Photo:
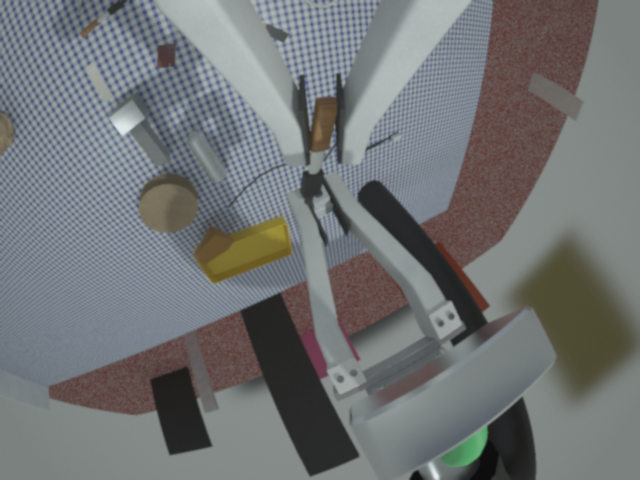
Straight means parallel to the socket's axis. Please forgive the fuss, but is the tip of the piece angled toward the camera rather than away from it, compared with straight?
Yes
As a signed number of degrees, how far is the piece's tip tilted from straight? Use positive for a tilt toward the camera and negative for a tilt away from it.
+13°
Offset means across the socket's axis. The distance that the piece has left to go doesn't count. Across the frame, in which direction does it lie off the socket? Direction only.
left
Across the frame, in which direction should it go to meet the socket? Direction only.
right
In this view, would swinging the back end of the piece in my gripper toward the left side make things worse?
No
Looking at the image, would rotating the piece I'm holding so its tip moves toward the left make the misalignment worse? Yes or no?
Yes
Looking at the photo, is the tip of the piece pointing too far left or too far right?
It's pointing too far left.
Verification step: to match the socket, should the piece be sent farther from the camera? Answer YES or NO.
YES
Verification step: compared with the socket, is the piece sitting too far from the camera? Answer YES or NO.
NO
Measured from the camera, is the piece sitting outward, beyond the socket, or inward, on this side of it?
Inward
